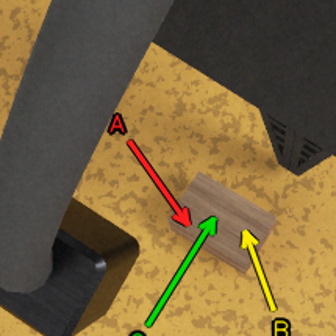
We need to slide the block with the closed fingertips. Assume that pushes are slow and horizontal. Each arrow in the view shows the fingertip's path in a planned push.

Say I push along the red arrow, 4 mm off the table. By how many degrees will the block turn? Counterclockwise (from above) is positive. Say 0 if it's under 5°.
10

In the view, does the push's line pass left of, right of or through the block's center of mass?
Left of it

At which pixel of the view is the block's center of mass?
[222, 223]

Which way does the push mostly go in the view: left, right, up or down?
down

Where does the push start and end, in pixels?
From [130, 142] to [187, 223]
